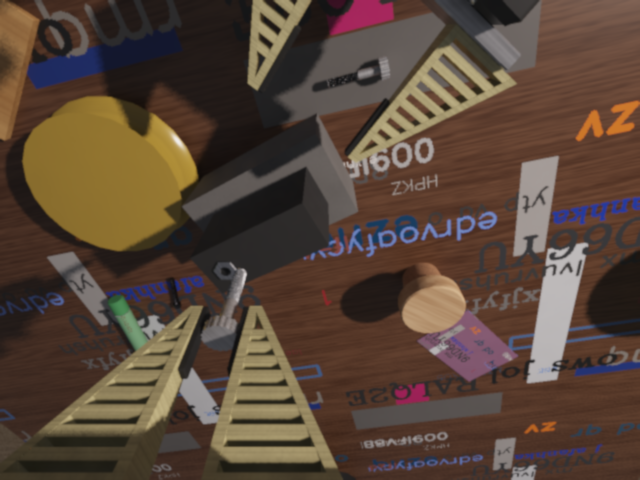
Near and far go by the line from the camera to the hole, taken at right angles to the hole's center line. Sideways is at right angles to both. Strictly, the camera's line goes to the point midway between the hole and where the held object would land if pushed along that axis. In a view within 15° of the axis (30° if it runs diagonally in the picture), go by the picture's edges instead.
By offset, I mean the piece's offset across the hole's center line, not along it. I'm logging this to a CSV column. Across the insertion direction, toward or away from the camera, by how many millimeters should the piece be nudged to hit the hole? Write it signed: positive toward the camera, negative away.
-20

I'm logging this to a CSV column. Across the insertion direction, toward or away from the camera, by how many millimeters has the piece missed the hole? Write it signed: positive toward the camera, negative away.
20

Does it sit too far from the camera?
No.

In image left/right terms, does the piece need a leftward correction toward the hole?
Yes

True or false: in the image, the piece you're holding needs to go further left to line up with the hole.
True

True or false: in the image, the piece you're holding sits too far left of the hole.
False
